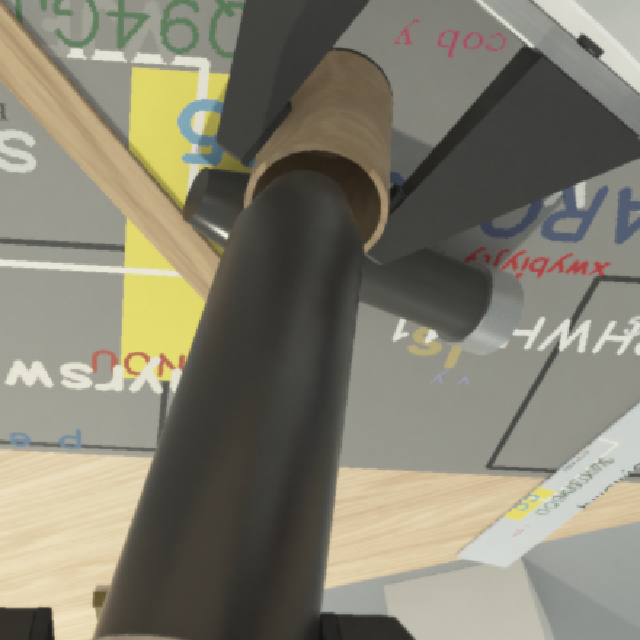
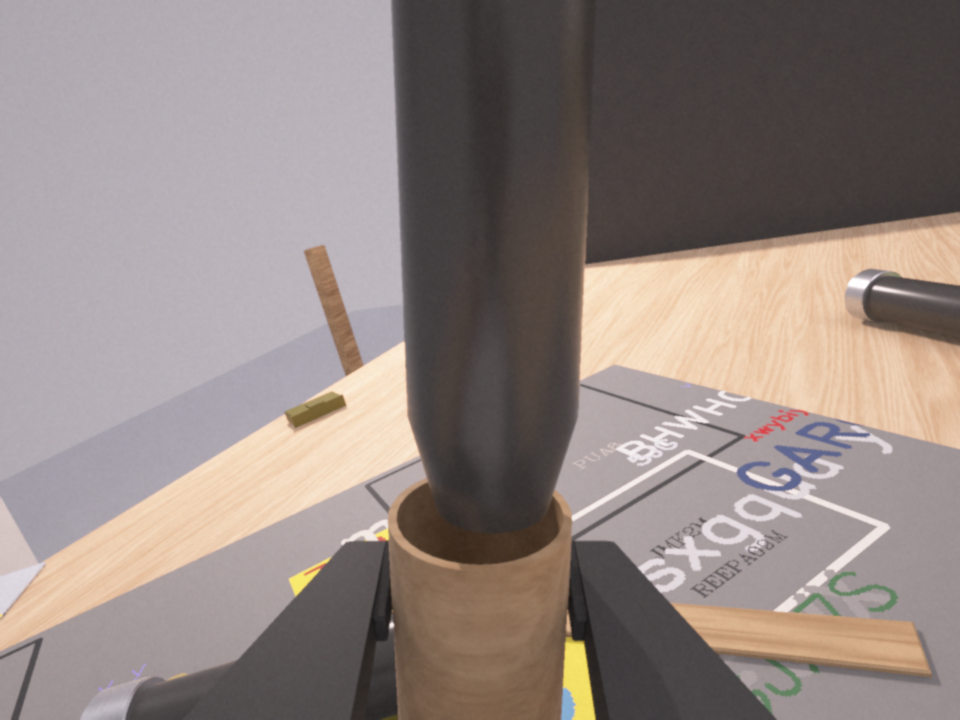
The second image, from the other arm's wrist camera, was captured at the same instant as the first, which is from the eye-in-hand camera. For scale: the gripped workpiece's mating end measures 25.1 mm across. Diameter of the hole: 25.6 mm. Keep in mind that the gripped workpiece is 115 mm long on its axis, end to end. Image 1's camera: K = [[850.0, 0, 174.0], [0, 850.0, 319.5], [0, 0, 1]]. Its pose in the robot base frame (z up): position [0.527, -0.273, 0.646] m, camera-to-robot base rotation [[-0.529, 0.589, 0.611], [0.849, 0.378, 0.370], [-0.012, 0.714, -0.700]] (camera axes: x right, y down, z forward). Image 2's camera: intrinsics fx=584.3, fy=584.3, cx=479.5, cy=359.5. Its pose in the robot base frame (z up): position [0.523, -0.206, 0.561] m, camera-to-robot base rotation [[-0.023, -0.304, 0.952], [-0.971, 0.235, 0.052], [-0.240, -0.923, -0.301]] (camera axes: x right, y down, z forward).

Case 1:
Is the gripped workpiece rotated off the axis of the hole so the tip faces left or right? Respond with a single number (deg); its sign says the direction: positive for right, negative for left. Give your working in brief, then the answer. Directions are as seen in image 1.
Tip at (304, 209)
50 mm back along its center line: (265, 382)
If it were straight, that would be at (272, 374)
The difference has a component of 5.8 px left
At about 6.62 px/mm, that's 5.8 / 6.62 = 0.9 mm
Its rear end leans asin(0.9 / 50) = 1° that way, so its tip points right
Answer: 1

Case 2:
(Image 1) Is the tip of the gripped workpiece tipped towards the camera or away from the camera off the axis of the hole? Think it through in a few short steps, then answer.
If it were straight, the gripped workpiece would be seen about 30° from end-on
It's seen about 33° from end-on
Its rear end leans 33 - 30 = 3° away from the camera, so its tip points towards the camera
Answer: towards

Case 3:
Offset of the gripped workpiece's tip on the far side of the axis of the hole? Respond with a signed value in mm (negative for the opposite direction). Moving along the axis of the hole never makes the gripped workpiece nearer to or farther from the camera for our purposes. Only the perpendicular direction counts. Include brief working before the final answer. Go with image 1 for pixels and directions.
Image 1: tip at (304, 209), hole at (315, 209)
Image 2: tip at (492, 502), hole at (479, 512)
Let g be the gap along the axis, d the offset away from image 1's camera, and s the offset to the right in image 1
s ≈ -2.0 mm
In image 1 it looks 0.3 mm out along the axis: 0.5 g + 0.86 d + 0.01 s = 0.3
In image 2 it looks 1.4 mm out along the axis: 0.85 g + 0.46 d - 0.27 s = 1.4
Solving: g = 1.2 mm, d = -0.3 mm
Answer: -0.3
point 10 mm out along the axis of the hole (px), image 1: (310, 235)
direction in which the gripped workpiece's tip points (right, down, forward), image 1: [0.23, -0.63, 0.74]
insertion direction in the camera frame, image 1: [0.22, -0.60, 0.77]
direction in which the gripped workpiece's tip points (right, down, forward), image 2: [0.00, 0.96, 0.27]
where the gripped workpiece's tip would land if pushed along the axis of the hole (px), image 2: (492, 509)
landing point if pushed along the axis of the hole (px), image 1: (305, 205)

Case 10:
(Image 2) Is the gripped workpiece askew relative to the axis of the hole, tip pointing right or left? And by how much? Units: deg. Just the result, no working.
0°

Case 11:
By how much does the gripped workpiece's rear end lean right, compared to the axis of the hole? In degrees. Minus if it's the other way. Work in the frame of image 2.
0
